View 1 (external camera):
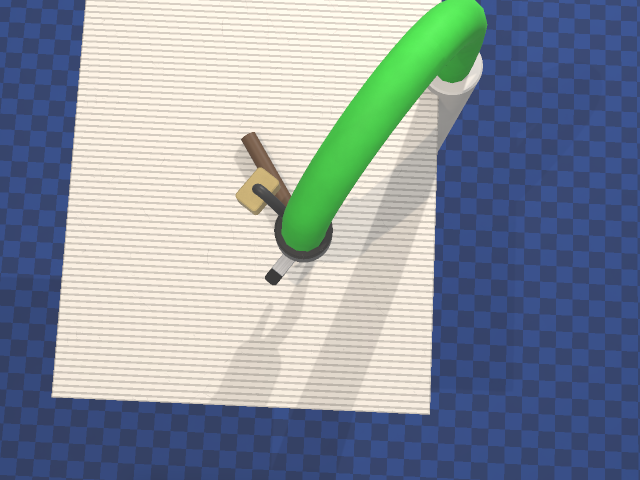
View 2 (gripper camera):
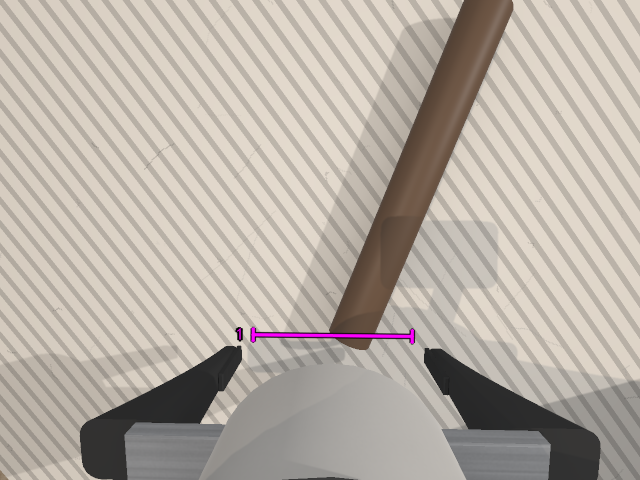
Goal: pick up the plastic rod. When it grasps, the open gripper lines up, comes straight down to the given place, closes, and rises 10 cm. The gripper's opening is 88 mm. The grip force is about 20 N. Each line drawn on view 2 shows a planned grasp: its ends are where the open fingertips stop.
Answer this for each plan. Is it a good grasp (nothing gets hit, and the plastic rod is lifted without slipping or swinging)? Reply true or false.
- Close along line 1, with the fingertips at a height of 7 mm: false
